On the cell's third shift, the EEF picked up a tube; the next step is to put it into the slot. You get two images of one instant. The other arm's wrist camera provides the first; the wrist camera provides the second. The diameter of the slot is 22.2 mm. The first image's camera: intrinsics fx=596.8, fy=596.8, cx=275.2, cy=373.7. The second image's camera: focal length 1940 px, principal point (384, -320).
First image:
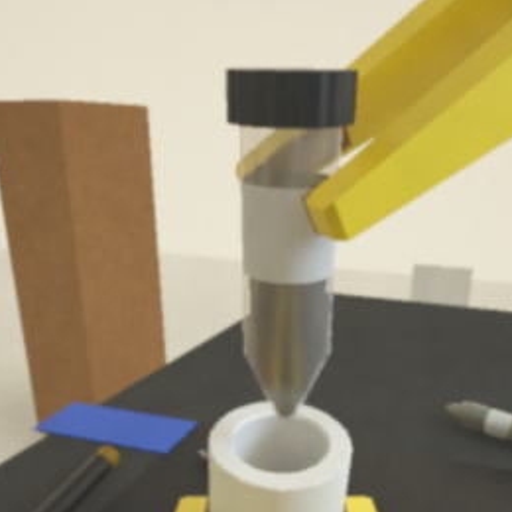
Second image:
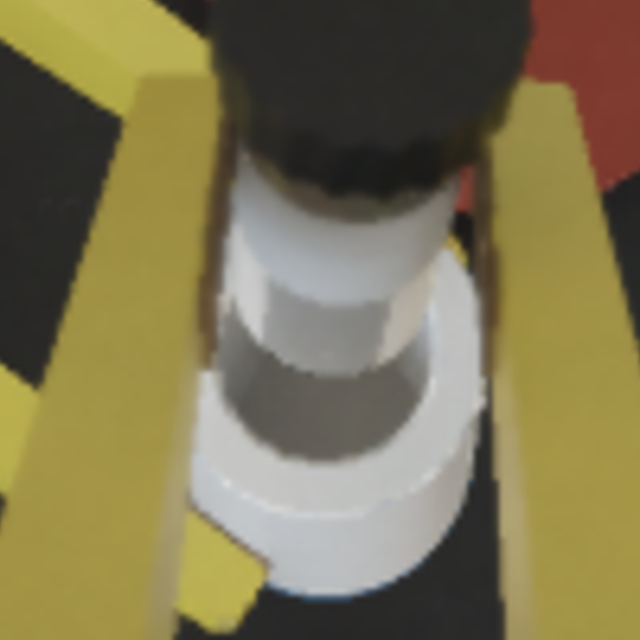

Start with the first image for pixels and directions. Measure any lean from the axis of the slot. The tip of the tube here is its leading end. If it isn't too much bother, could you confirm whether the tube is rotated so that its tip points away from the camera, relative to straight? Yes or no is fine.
No

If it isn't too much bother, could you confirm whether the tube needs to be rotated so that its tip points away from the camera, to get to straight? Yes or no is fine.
Yes

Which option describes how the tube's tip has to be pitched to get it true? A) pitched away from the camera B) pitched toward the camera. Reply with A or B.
A

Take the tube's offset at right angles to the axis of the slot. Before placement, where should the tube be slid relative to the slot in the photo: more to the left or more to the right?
It should be slid more to the left.

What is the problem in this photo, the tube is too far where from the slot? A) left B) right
B

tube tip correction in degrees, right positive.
-2

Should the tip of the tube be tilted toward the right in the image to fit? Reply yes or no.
no
